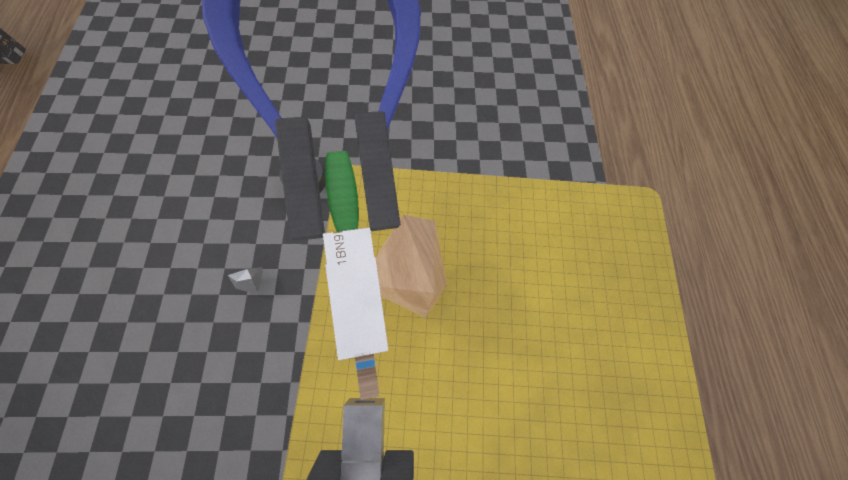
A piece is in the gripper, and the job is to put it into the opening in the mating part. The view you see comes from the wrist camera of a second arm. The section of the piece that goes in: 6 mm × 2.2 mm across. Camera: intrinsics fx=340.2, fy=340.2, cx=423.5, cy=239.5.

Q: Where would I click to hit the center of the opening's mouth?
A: (365, 401)
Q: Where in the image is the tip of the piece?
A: (370, 396)
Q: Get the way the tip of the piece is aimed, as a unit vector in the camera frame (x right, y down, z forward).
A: [0.14, 0.99, -0.04]
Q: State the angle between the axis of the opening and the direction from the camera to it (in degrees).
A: 75°
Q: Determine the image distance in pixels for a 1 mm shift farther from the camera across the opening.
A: 0.8
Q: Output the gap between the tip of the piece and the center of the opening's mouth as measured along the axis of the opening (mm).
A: 2 mm
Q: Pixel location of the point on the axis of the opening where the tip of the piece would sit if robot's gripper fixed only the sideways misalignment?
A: (365, 394)
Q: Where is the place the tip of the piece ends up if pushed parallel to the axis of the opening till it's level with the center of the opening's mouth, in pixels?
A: (369, 404)
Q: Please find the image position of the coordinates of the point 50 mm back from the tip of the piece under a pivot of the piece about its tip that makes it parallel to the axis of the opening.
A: (374, 244)
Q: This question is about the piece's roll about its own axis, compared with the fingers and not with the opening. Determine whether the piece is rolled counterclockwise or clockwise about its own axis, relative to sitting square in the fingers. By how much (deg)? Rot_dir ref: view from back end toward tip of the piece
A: 0°
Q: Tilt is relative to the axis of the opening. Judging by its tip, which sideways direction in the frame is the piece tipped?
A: Right
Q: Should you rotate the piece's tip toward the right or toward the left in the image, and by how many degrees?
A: Toward the left, 9°
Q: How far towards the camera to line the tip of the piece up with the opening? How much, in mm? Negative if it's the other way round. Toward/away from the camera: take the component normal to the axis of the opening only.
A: -4
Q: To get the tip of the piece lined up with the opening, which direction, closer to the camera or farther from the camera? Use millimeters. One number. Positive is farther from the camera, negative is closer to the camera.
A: +4
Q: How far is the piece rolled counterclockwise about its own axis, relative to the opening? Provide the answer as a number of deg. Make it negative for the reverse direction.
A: +9
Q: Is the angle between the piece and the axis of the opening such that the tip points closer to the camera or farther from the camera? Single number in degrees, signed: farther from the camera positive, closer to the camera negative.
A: +7
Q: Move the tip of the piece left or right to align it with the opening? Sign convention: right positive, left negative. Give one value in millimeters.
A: -2
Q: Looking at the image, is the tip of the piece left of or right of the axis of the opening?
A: Right
